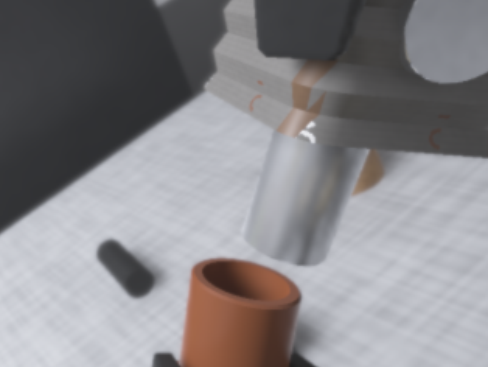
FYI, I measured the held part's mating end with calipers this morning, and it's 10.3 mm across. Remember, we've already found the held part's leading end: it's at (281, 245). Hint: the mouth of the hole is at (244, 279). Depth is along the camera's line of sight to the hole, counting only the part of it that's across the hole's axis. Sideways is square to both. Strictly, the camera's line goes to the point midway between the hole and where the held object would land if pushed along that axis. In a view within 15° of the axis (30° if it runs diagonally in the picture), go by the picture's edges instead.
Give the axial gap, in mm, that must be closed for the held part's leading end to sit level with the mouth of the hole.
7.6 mm
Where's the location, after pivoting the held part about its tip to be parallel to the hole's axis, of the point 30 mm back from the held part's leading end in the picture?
(322, 18)
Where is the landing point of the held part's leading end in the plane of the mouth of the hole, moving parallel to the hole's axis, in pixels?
(272, 295)
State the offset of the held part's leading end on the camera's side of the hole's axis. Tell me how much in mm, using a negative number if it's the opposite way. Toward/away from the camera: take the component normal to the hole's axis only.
2.9
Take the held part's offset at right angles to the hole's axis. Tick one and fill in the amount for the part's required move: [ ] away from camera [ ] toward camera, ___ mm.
Away from camera, 2.9 mm
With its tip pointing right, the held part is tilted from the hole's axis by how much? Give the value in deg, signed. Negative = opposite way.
-7
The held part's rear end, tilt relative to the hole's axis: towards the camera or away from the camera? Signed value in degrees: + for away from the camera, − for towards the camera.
-3
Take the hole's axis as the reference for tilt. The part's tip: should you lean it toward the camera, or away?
toward
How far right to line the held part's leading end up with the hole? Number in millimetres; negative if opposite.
-3.8
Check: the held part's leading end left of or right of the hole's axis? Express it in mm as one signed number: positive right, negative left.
3.8
